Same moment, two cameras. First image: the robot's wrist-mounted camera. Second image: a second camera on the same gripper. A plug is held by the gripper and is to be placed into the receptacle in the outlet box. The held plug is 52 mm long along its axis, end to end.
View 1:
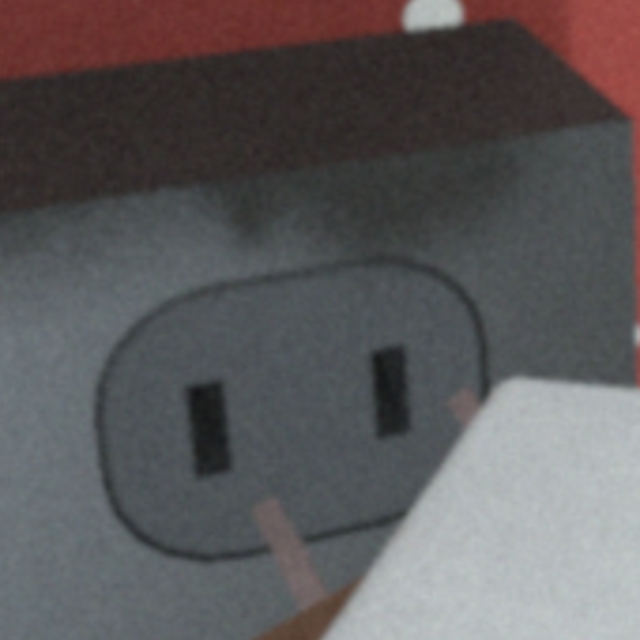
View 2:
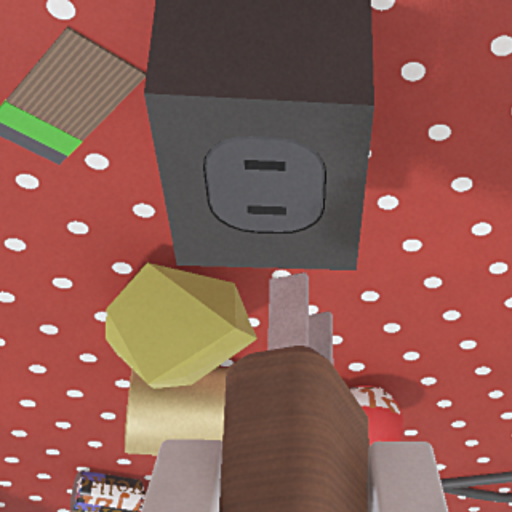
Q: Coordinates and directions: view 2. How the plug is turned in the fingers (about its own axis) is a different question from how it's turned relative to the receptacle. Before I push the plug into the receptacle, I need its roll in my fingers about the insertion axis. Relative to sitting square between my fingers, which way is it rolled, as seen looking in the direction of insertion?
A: Counterclockwise
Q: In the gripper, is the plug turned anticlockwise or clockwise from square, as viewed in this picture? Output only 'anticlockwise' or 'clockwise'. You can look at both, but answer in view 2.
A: anticlockwise
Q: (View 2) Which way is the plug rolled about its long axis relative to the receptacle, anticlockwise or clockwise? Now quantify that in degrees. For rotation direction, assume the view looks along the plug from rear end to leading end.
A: anticlockwise, 20°
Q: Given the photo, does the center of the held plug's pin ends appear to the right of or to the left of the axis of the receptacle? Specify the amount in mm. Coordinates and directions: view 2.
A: right, 7.0 mm
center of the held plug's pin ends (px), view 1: (381, 482)
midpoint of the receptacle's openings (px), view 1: (301, 410)
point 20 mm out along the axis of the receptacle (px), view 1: (382, 547)
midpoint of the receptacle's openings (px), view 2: (266, 188)
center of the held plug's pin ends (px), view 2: (302, 296)
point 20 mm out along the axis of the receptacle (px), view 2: (262, 279)
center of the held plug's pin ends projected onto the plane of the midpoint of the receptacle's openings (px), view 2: (304, 187)
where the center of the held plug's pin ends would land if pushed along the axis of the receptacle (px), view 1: (282, 324)
